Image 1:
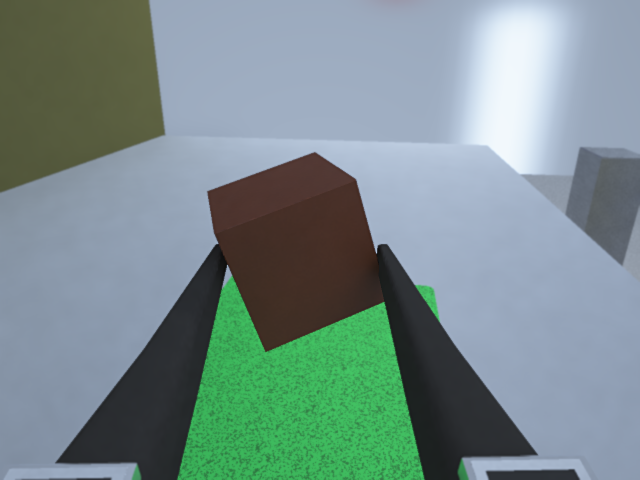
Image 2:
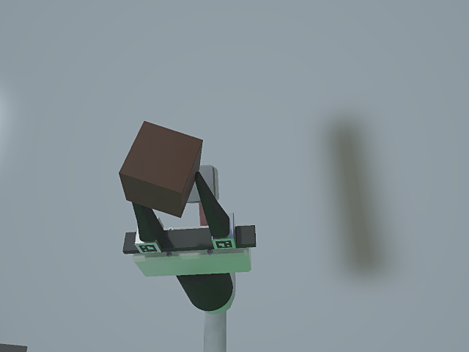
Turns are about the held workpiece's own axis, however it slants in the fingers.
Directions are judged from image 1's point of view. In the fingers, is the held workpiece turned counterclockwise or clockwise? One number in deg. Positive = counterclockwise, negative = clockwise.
18
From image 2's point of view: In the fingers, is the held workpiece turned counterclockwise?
No
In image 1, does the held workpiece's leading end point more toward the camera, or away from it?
Away
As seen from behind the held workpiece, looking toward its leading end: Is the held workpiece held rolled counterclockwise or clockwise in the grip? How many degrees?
18 degrees counterclockwise
